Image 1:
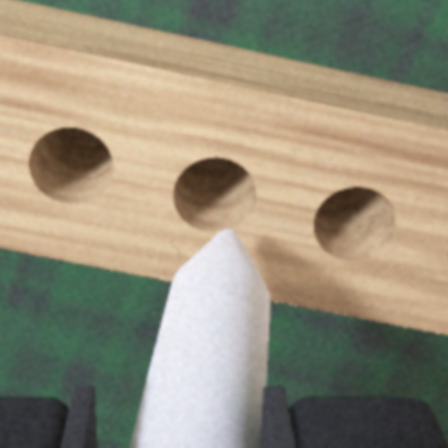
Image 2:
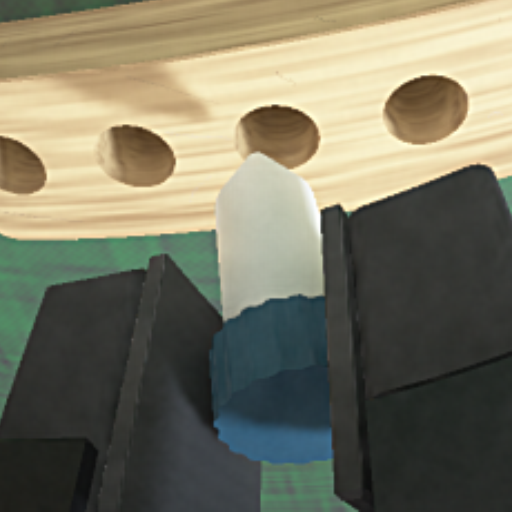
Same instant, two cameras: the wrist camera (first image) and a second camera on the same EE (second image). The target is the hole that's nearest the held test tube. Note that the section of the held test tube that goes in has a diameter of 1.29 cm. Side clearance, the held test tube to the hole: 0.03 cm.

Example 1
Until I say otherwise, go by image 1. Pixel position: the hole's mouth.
(214, 195)

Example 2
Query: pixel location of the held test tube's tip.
(229, 238)

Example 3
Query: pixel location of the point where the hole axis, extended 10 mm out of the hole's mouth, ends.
(218, 232)

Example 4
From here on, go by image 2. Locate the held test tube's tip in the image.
(256, 162)

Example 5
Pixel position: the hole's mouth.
(276, 139)

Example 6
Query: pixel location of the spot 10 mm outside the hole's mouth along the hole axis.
(275, 181)

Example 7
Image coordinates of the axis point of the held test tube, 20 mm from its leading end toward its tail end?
(272, 246)

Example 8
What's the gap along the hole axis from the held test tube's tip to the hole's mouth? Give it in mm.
7.5 mm

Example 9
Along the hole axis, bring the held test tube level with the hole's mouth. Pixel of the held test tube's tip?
(258, 131)

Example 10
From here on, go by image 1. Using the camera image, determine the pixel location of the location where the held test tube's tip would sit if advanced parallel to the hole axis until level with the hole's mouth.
(225, 209)

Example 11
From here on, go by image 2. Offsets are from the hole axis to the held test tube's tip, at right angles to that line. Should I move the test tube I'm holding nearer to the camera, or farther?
I should move it farther.

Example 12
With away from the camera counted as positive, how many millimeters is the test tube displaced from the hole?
-1.5 mm

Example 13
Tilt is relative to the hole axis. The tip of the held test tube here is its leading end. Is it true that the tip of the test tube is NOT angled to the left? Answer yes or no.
no

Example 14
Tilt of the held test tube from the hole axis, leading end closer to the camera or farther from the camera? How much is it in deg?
8.9 degrees farther

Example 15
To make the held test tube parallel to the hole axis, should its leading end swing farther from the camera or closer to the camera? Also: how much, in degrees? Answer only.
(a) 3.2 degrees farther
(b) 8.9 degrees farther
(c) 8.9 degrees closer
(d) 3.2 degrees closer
c

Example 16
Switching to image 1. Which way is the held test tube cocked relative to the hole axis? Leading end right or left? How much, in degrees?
11.0 degrees right

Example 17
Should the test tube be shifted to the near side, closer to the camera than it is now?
Yes
